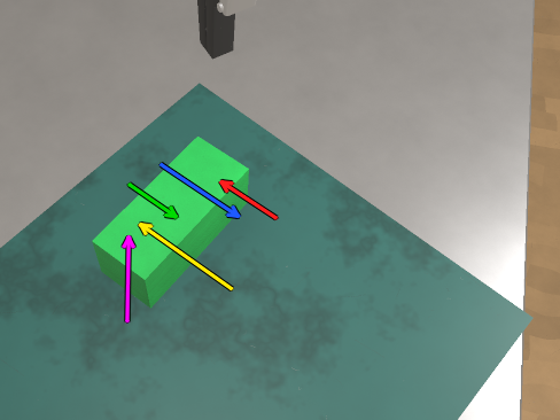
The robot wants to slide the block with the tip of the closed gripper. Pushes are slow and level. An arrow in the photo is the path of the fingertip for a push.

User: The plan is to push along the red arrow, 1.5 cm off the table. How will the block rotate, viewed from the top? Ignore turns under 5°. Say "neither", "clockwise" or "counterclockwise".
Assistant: counterclockwise
